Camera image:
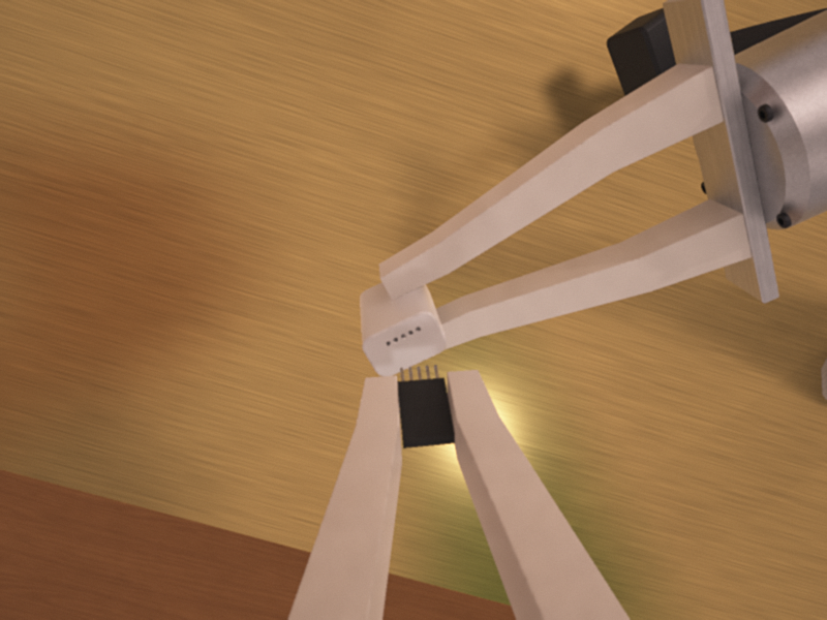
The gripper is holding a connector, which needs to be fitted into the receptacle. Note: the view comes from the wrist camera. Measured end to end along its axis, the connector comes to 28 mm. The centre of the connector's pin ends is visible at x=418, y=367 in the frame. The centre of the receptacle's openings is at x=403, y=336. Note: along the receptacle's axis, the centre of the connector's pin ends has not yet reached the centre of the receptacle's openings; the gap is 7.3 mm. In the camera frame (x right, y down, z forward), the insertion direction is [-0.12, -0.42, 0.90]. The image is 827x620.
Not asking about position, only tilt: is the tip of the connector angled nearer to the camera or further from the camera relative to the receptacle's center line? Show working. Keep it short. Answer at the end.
If it were straight, the connector would be seen about 31° from end-on
It's seen about 44° from end-on
Its back end leans 44 - 31 = 13° further from the camera, so its tip points nearer to the camera
Answer: nearer
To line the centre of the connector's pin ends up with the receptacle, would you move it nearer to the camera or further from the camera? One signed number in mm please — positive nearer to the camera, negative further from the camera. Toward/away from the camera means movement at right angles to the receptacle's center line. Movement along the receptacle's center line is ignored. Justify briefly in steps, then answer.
Tip at x=418, y=367, receptacle at x=403, y=336
Gap along the axis ≈ 7.3 mm
Pushed straight in, it lands at x=415, y=355
Its miss has a component of 21.1 px further from the camera
Scale that way ≈ 2.85 px/mm
Offset = 21.1 / 2.85 = 7.4 mm
Answer: 7.4
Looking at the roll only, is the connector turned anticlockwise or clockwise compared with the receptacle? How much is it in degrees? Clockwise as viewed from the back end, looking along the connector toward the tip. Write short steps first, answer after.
Across its tip, its midline runs from x=400, y=368 to x=437, y=365
Matched to the receptacle, that would run from x=401, y=373 to x=435, y=360
So it's rolled about 23° clockwise
Answer: 23° clockwise
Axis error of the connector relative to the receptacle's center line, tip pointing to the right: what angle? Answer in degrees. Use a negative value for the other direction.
3
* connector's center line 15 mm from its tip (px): x=423, y=404
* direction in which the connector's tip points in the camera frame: [-0.10, -0.62, 0.78]
